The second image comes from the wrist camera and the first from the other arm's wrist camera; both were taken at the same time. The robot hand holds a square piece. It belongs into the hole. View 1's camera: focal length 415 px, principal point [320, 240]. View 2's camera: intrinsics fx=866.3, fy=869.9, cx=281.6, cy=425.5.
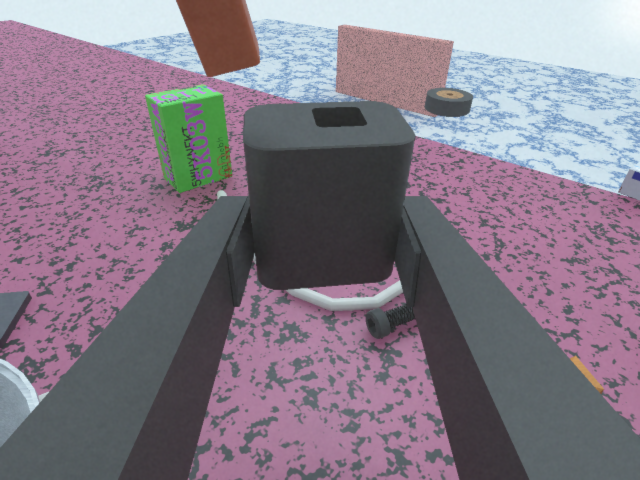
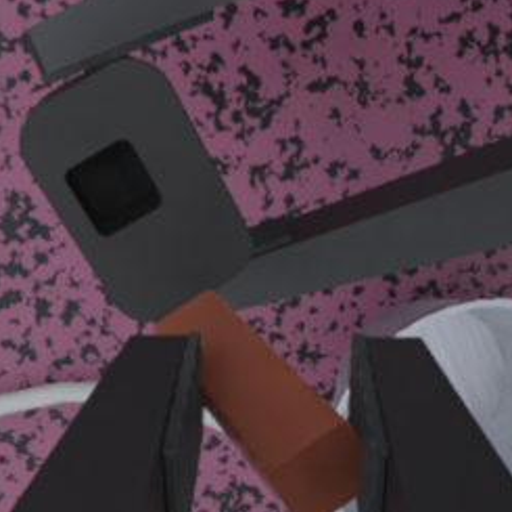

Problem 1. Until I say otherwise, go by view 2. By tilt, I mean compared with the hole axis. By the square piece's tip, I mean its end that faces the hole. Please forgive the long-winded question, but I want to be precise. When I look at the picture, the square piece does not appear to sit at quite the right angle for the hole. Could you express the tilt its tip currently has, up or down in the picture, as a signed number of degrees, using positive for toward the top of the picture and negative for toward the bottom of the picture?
+7°

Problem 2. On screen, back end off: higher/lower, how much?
Lower, 7°

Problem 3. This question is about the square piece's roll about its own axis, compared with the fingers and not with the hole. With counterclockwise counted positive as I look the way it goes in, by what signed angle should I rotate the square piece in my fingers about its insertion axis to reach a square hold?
-26°

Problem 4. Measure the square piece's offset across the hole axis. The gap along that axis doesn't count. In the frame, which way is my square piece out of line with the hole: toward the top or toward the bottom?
bottom

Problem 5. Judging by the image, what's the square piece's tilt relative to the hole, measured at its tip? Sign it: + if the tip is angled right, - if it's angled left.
-14°

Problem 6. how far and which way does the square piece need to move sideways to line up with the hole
10 mm left
